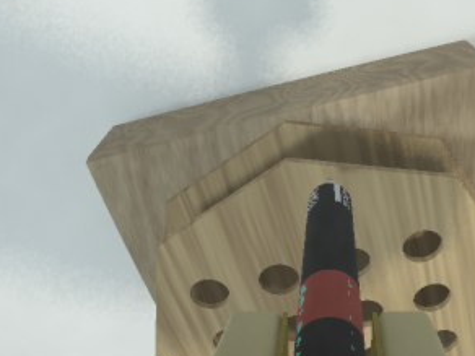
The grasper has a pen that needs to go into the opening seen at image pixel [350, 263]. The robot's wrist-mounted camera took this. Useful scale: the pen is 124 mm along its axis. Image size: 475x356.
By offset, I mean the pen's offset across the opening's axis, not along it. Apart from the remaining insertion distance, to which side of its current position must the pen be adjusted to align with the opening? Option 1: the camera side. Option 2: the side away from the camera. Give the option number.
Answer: 2

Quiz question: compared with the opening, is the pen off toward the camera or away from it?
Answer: Toward it

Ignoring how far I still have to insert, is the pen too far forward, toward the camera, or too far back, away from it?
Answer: It's too far forward.

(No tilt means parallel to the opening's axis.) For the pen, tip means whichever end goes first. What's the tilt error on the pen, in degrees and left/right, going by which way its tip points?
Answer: 2° right

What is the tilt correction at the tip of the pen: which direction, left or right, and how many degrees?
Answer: Left, 2°

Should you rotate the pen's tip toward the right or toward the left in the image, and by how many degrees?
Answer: Toward the left, 2°

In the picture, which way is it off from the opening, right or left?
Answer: left

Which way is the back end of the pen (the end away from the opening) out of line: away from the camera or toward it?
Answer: Toward it

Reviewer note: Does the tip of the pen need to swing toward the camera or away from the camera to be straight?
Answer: The tip needs to swing 17° toward the camera.
